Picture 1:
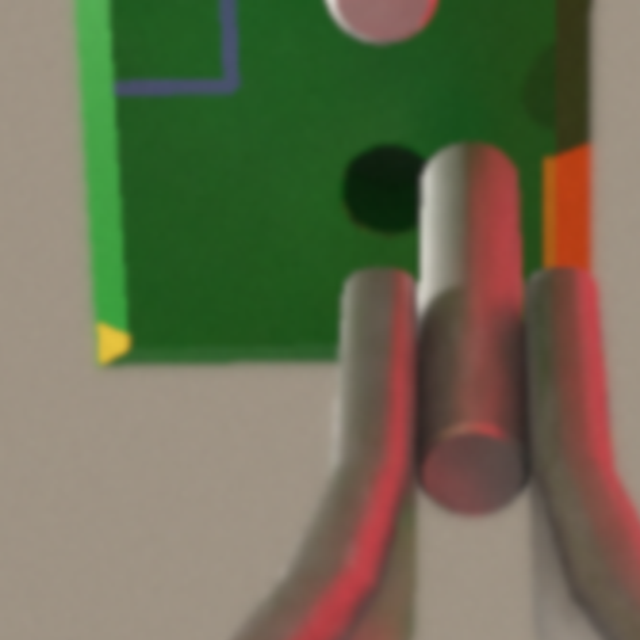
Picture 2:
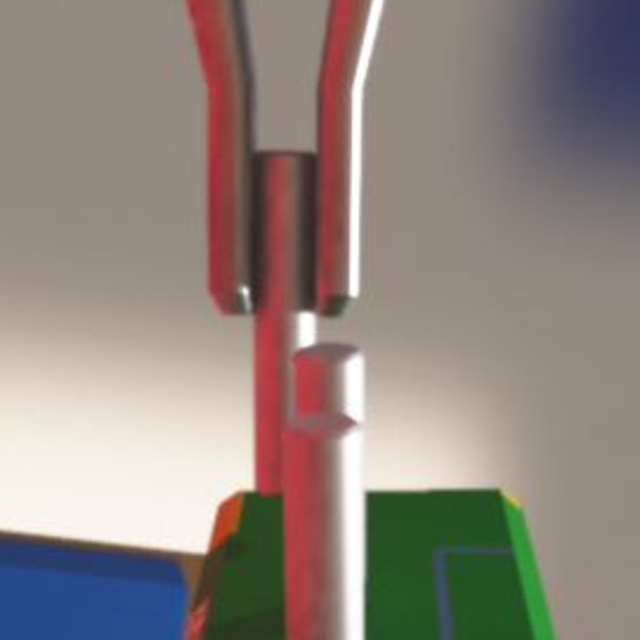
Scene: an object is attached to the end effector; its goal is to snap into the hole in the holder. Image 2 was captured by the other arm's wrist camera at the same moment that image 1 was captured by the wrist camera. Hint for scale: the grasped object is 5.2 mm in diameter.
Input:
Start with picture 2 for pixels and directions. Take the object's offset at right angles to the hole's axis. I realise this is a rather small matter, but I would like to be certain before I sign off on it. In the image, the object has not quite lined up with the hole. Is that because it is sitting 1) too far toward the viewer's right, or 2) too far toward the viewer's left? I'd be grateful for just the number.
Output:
2
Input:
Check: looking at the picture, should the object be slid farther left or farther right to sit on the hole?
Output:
Farther right
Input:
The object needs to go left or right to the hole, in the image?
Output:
Right
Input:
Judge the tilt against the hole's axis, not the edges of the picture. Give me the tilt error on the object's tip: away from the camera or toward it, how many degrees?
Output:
Toward the camera, 6°
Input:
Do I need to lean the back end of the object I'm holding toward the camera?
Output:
Yes.
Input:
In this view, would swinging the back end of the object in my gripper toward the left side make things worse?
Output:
No
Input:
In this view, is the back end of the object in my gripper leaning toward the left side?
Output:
No
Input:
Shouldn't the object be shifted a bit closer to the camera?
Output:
No
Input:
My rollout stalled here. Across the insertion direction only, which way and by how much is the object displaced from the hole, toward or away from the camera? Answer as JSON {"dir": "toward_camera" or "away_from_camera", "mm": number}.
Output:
{"dir": "toward_camera", "mm": 1.9}
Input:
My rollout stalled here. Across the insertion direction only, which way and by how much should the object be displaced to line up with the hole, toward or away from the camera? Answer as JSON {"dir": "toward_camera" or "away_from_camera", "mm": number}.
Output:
{"dir": "away_from_camera", "mm": 1.9}
